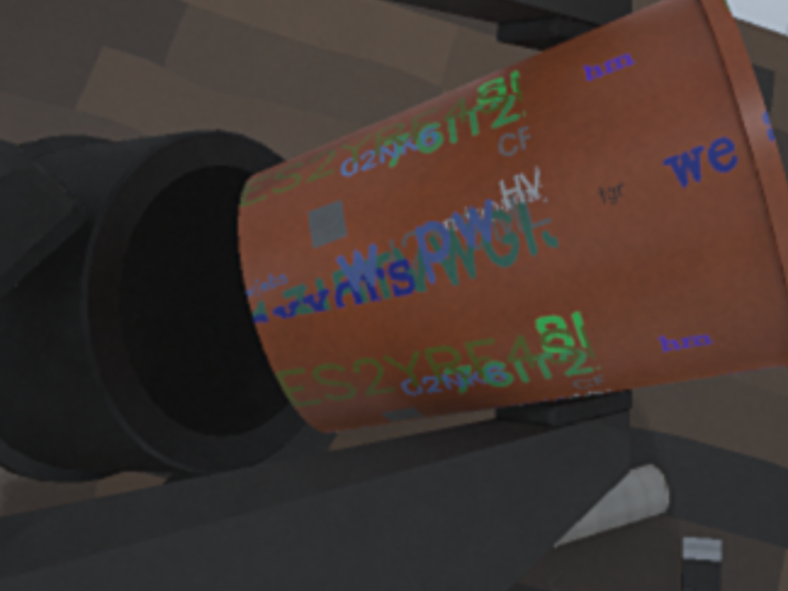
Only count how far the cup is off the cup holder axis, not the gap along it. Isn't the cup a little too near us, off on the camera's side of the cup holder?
Yes

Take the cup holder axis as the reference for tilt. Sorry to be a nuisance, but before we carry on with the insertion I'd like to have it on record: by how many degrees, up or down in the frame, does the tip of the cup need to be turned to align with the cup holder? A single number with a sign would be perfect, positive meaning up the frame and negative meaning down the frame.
+13°

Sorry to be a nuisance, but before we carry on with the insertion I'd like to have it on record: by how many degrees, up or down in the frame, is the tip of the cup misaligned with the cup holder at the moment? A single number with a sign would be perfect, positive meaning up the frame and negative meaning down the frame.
-13°

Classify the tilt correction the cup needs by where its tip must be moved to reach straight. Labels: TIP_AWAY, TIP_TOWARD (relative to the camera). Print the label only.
TIP_AWAY

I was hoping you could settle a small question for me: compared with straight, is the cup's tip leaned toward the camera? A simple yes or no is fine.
Yes

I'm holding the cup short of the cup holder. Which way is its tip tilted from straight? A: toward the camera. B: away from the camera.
A
